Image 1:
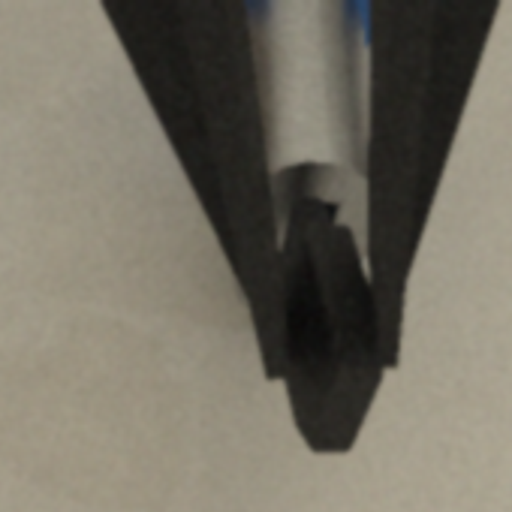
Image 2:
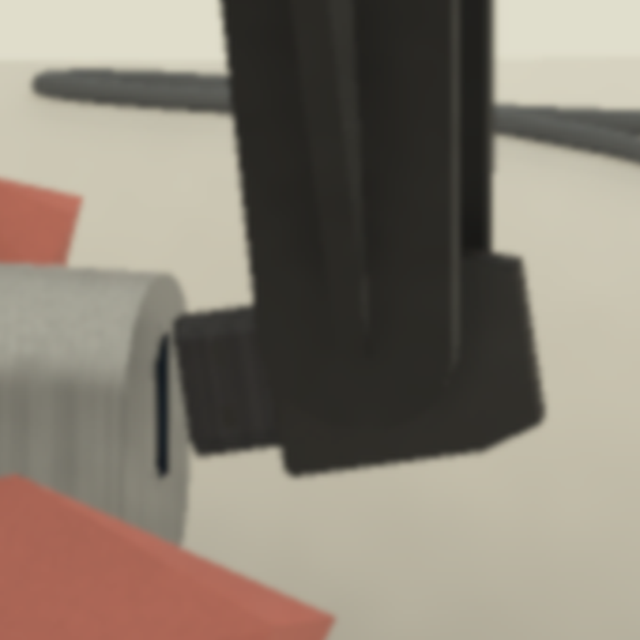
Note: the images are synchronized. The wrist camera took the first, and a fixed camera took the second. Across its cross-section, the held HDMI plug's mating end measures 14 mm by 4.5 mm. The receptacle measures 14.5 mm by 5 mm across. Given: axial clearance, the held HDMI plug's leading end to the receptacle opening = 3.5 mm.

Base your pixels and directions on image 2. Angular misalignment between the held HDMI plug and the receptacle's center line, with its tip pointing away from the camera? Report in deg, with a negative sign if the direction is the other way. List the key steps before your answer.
If it were straight, the held HDMI plug would be seen about 74° from end-on
It's seen about 78° from end-on
Its rear end leans 78 - 74 = 4° further from the camera, so its tip points nearer to the camera
Answer: -4

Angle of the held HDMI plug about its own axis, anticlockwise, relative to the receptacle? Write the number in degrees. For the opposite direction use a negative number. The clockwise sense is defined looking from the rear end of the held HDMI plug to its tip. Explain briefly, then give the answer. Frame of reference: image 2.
Across its tip, its midline runs from (174, 317) to (196, 457)
Matched to the receptacle, that would run from (173, 317) to (197, 457)
So it's rolled about 2° clockwise
Answer: -2

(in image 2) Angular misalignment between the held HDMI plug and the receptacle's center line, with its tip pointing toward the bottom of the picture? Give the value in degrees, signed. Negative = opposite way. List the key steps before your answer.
Tip at (185, 387)
30 mm back along its center line: (488, 346)
If it were straight, that would be at (486, 406)
The difference has a component of 60.7 px toward the top of the picture
At about 10.35 px/mm, that's 60.7 / 10.35 = 5.9 mm
Its rear end leans asin(5.9 / 30) = 11° that way, so its tip points toward the bottom of the picture
Answer: 11

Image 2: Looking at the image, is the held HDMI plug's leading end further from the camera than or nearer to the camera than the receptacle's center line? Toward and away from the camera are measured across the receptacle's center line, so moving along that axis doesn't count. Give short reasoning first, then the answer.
Image 2: tip at (185, 387), receptacle at (161, 407)
Image 1: tip at (297, 239), receptacle at (312, 239)
Let g be the gap along the axis, d the offset away from image 2's camera, and s the offset downward in image 2
s ≈ -2.1 mm
In image 2 it looks 2.1 mm out along the axis: 0.96 g + 0.29 d = 2.1
In image 1 it looks -2.4 mm across the axis (right is positive): 0.86 d - 0.51 s = -2.4
Solving: g = 3.4 mm, d = -4.0 mm
Answer: Nearer

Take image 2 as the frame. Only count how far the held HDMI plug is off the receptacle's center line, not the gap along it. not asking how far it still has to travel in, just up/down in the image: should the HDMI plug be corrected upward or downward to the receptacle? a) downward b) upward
a

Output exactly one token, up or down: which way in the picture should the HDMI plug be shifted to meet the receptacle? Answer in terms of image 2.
down

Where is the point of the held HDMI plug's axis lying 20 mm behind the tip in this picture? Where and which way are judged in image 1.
(324, 337)

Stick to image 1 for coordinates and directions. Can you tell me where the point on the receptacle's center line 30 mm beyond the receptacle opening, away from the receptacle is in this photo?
(324, 406)

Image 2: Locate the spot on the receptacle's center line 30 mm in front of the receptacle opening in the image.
(458, 426)

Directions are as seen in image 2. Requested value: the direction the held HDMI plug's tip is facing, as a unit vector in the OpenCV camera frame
[-0.99, 0.14, 0.05]

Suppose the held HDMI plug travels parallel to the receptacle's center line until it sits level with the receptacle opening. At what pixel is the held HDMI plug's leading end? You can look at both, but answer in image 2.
(151, 385)

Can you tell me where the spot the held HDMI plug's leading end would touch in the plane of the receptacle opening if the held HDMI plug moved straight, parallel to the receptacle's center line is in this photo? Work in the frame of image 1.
(295, 220)

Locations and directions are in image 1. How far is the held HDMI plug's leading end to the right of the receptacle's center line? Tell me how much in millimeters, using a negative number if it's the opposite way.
-2.5
